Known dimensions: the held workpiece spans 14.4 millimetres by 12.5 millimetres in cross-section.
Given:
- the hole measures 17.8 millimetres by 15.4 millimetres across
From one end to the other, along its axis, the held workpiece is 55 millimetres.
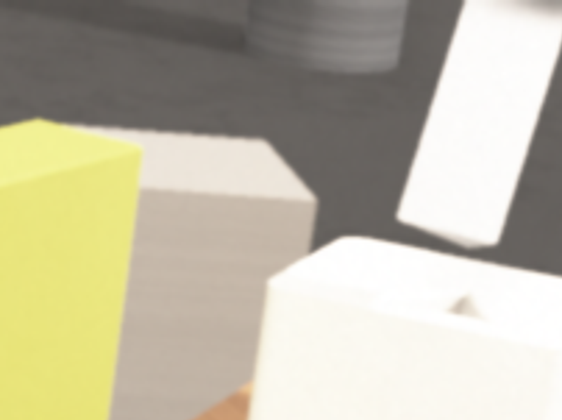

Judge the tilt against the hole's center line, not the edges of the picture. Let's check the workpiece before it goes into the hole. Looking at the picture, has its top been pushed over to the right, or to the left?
Right
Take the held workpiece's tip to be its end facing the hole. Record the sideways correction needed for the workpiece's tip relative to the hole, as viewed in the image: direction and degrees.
Right, 8°
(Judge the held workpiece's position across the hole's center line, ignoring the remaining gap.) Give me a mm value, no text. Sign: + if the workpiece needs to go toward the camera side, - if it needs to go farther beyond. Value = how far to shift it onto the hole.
-4.5
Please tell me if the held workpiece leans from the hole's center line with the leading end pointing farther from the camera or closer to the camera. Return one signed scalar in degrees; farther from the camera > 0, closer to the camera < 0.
-19
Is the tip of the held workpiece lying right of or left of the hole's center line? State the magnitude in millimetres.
Left, 0.3 mm
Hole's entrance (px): [444, 304]
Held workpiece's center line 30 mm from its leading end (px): [520, 28]
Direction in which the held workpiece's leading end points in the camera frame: [-0.29, 0.95, 0.06]
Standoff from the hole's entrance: 10.9 mm
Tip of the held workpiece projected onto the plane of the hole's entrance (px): [441, 311]
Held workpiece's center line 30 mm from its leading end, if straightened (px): [490, 21]
